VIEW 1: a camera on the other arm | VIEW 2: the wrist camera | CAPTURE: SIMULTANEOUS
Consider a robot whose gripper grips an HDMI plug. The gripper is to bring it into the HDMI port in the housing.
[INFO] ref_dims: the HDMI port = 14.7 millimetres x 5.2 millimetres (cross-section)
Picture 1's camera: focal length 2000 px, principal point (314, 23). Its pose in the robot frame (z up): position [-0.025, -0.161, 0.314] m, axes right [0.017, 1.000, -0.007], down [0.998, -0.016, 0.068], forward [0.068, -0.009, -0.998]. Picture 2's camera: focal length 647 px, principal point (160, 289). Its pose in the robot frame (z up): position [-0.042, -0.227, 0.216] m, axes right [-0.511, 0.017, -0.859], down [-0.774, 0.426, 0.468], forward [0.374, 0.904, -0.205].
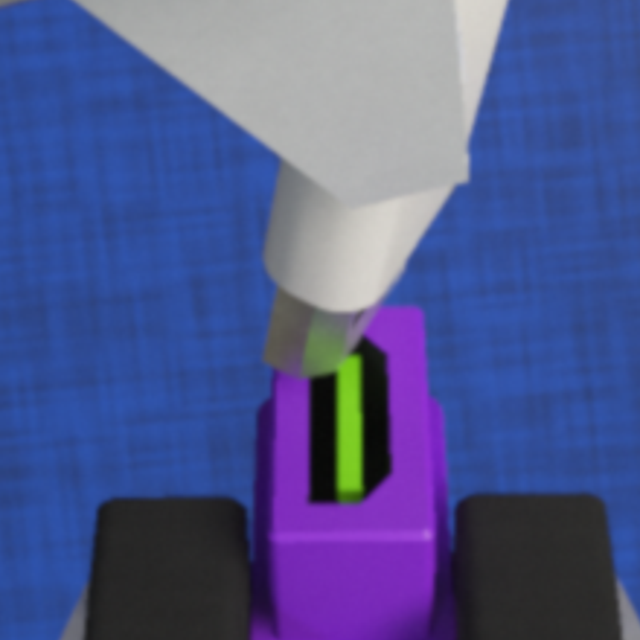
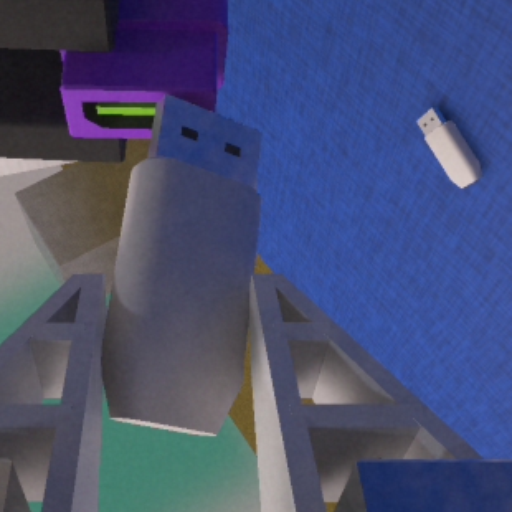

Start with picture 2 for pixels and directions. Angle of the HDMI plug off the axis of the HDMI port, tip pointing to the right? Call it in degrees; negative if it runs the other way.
+6

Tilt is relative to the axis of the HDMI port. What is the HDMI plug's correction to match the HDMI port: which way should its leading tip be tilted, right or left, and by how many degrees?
Left, 6 degrees

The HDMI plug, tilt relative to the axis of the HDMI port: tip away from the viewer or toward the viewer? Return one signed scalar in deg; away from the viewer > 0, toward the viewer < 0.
-9

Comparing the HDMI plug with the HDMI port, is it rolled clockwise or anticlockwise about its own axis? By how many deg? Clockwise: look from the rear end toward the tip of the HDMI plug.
Clockwise, 27°

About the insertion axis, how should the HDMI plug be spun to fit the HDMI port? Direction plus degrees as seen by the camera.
CCW 27°
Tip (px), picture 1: (340, 307)
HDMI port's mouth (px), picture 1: (349, 412)
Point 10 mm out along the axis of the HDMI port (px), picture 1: (347, 298)
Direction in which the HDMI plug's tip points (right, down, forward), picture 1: [-0.14, 0.72, 0.67]
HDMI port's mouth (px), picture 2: (139, 116)
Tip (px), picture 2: (206, 119)
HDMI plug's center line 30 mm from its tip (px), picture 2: (175, 346)
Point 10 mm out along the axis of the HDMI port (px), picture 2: (135, 179)
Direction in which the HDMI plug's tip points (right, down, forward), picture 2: [0.14, -0.95, 0.27]
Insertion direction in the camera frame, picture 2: [0.03, -0.90, 0.43]
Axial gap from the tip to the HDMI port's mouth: 0.7 mm
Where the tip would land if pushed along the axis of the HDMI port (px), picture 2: (206, 115)
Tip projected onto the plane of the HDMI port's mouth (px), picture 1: (341, 314)
